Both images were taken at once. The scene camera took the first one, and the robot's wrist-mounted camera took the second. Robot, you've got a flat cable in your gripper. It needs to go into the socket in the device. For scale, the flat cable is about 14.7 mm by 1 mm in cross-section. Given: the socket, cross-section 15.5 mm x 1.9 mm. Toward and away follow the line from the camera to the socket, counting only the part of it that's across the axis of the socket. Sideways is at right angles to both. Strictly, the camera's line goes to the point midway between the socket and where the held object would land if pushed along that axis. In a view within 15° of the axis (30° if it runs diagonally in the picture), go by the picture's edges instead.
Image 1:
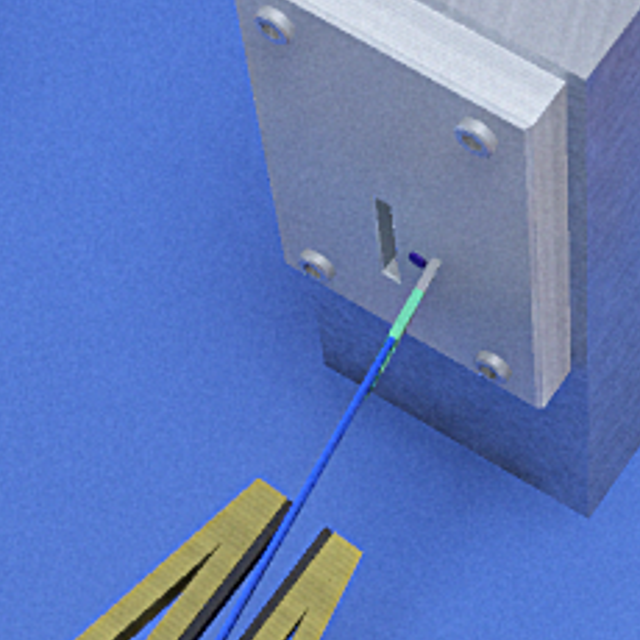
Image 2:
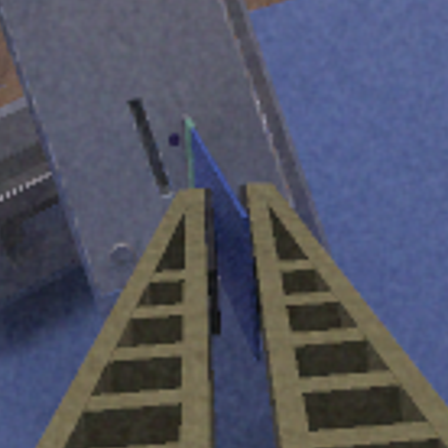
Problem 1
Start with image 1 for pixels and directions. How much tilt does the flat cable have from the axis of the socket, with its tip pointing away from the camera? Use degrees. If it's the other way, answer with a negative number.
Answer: 8

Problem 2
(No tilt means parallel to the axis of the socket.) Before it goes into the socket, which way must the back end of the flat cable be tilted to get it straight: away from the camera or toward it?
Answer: The back end must be tilted 8° away from the camera.

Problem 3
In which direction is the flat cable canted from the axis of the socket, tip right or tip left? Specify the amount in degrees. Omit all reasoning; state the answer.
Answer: 6 deg left

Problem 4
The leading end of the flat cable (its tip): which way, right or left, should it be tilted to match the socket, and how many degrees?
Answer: Right, 6°

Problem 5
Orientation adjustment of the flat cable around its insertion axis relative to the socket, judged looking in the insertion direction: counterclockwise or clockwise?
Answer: counterclockwise

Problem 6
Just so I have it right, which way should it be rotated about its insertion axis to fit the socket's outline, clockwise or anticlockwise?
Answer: Anticlockwise

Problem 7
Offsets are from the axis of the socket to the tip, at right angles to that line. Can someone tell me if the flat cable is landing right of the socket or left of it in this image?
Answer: It's landing right of it.

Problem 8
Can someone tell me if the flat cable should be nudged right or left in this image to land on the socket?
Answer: It should be nudged left.

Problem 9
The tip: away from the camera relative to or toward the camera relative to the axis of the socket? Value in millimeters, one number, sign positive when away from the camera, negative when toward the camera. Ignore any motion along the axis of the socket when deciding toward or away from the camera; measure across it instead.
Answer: 1.8
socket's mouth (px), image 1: x=385, y=239
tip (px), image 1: x=421, y=290
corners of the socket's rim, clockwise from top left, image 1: x=372, y=196, x=388, y=205, x=397, y=280, x=382, y=272
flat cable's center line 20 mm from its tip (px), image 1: x=331, y=446
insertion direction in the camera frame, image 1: [0.53, -0.74, 0.42]
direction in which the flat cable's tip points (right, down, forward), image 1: [0.39, -0.76, 0.52]
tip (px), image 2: x=188, y=163
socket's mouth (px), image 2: x=150, y=148
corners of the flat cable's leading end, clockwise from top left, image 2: x=181, y=114, x=187, y=113, x=195, y=212, x=189, y=212
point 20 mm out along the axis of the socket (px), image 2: x=146, y=200
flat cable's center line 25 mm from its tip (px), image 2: x=211, y=207
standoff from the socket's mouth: 1.4 mm
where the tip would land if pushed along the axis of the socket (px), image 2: x=188, y=159
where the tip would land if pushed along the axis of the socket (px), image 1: x=428, y=280
